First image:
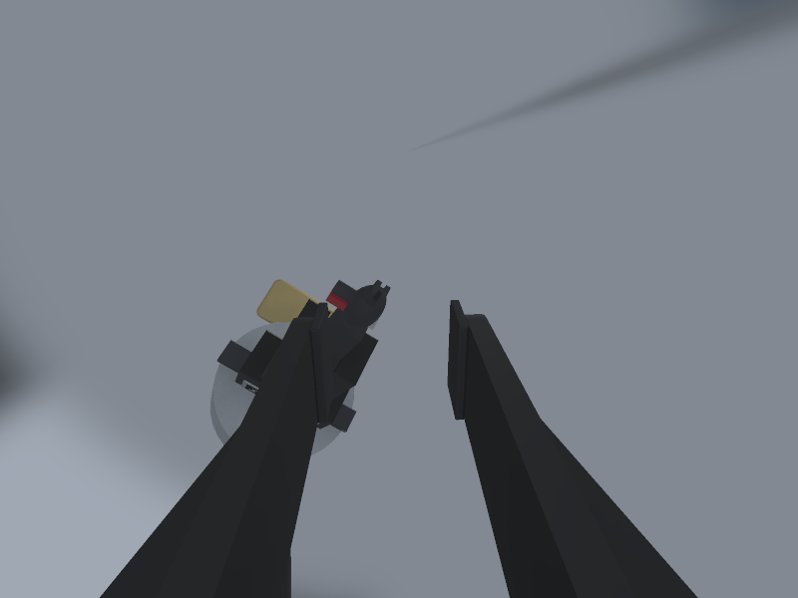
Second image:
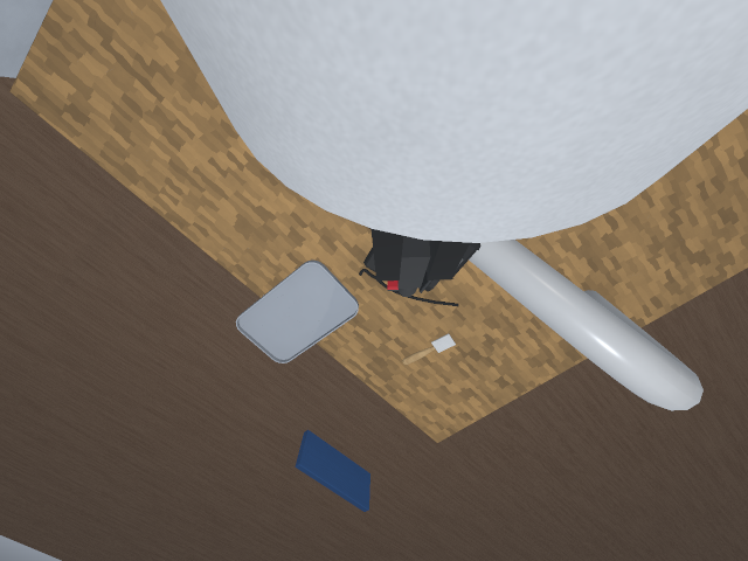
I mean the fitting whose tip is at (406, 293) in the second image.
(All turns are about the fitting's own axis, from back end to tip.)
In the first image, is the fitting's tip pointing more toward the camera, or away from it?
toward
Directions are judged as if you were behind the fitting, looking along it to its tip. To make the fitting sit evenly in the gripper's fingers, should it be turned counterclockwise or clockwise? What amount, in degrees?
0°
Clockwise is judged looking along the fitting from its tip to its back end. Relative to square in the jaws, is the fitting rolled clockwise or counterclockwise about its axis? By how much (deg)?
0°
